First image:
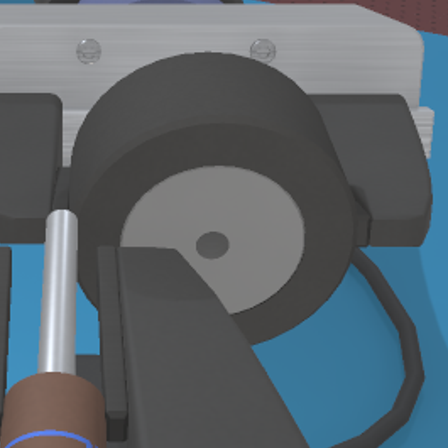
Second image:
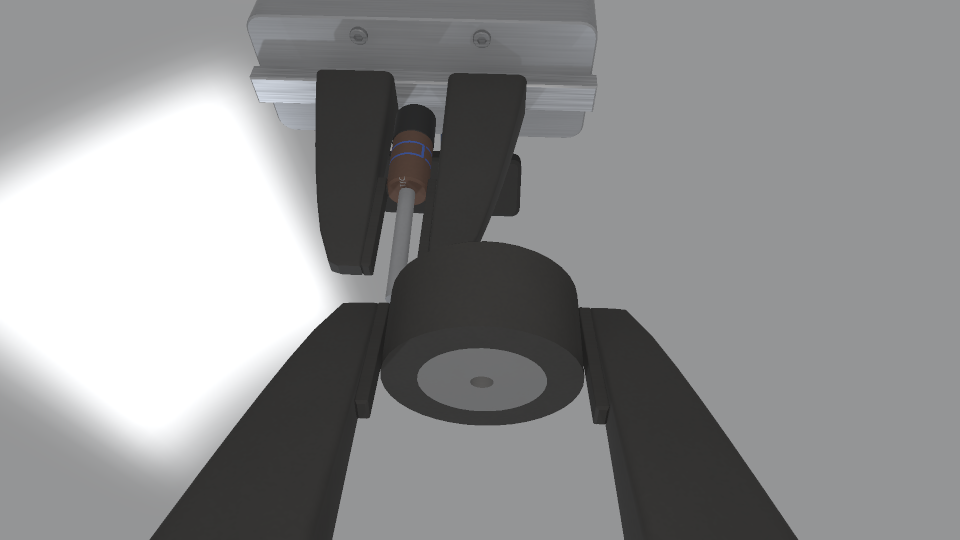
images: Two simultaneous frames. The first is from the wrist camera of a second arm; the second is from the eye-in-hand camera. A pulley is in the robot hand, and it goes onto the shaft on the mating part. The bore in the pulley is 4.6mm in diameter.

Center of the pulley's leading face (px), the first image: (212, 245)
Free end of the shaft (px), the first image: (62, 222)
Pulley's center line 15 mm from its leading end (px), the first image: (202, 187)
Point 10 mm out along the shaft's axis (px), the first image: (63, 178)
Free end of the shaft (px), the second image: (394, 299)
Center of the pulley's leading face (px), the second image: (484, 299)
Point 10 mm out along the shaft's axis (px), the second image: (389, 338)
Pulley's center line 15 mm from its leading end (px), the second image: (482, 360)
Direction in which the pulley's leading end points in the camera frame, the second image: [0.03, -0.78, 0.62]
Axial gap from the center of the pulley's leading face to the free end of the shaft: 3 mm
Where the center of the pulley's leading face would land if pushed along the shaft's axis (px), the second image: (484, 286)
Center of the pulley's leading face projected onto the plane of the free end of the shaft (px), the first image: (214, 261)
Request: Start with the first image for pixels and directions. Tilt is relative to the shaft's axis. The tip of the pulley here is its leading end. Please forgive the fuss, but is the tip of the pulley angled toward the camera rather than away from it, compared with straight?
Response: Yes
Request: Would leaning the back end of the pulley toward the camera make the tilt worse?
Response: No
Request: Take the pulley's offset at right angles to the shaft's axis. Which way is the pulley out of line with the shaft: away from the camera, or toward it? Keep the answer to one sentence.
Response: It is out of line away from the camera.
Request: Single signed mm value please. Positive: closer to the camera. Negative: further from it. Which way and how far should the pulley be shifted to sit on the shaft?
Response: 8
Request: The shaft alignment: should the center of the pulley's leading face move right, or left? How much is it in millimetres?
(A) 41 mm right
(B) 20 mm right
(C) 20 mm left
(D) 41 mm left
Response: C
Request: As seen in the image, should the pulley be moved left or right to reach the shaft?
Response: Left
